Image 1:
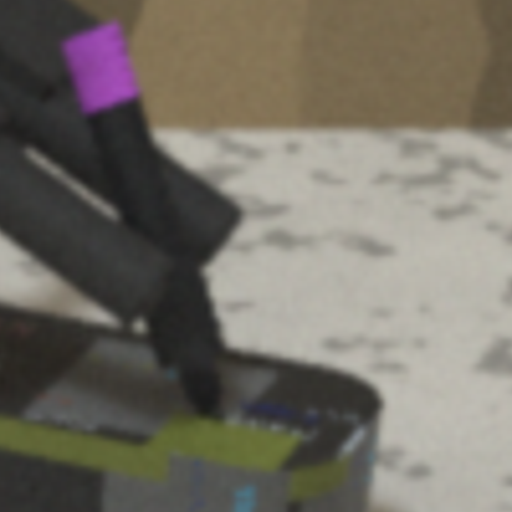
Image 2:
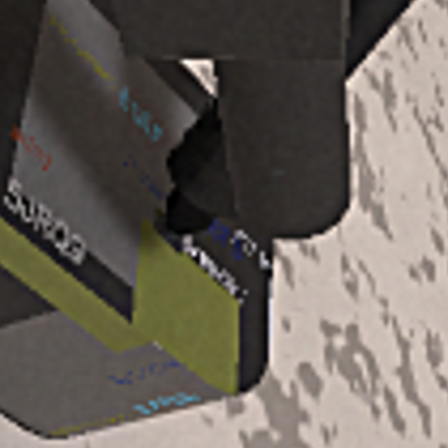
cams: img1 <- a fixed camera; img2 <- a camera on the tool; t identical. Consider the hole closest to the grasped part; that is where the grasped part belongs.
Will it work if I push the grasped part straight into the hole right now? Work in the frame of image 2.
No. Swing the grasped part's back end 25° toward the bottom of the picture and 16° further from the camera, pivoting on its tip. Roll it 6° anticlockwise, as seen from its back end. Then guide it straight in.
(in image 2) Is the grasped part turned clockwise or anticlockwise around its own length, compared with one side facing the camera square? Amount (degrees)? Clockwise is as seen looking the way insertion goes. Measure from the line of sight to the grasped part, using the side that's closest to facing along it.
Unclear from this view: probably between 1° clockwise and 42° anticlockwise. A closer look or another angle would help.
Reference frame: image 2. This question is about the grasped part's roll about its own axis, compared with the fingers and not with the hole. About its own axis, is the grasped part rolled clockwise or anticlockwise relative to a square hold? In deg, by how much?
Unclear from this view: probably between 11° clockwise and 27° anticlockwise. I'd look again from closer, or from another side.
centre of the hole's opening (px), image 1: (210, 415)
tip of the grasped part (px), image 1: (210, 410)
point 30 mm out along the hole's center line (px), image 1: (231, 211)
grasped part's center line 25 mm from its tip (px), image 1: (155, 238)
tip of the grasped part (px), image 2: (174, 228)
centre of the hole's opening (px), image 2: (169, 231)
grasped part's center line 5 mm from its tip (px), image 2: (198, 198)
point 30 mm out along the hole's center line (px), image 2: (437, 140)
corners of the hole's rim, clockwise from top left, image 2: (156, 204), (184, 231), (182, 257), (153, 230)
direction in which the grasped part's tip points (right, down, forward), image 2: [-0.57, 0.66, 0.48]
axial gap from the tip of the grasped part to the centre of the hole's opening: 1 mm
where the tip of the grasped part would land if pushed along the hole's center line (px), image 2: (169, 230)
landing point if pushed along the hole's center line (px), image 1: (209, 415)
